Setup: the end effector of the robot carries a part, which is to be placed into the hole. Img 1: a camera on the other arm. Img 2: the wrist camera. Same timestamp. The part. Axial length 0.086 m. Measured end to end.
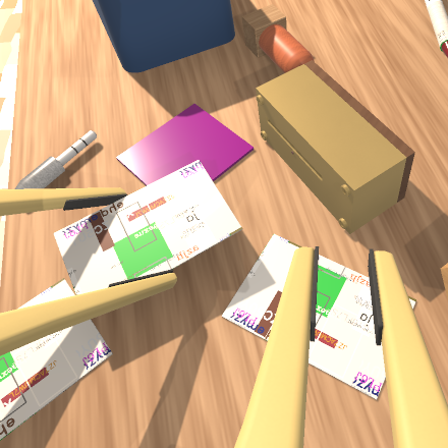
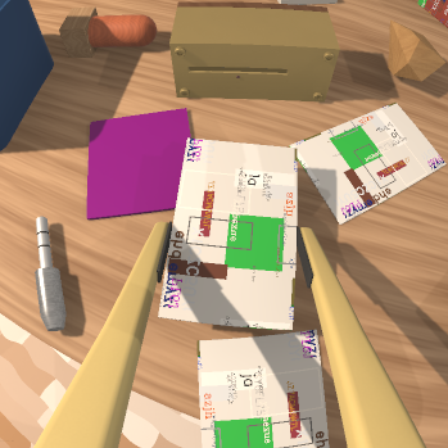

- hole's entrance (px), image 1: (292, 147)
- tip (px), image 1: (219, 192)
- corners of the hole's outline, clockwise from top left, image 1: (266, 117), (321, 176), (321, 179), (266, 121)
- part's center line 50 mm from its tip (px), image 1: (135, 238)
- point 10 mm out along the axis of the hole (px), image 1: (278, 155)
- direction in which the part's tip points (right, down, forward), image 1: [0.84, -0.45, 0.30]
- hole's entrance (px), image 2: (238, 70)
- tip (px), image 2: (242, 143)
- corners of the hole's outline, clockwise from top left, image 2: (189, 67), (287, 70), (286, 74), (189, 71)
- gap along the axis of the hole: 5.09 cm
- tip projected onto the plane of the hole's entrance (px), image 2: (242, 71)
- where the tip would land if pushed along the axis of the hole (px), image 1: (294, 150)

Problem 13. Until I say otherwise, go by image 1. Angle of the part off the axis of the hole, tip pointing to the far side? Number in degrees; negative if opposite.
-4.3

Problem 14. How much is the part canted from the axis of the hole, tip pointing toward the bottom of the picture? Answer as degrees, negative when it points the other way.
1.3

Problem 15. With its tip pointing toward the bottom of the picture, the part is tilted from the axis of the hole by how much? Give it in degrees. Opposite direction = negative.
1.3

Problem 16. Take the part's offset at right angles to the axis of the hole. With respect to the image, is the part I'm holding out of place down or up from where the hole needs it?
down

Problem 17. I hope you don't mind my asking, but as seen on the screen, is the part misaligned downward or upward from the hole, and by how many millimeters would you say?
Downward, 2.2 mm

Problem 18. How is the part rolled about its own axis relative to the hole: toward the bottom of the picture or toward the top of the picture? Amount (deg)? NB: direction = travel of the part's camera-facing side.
down, 1.5°

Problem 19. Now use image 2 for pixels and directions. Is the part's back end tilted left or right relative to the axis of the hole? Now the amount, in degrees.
left, 3.6°
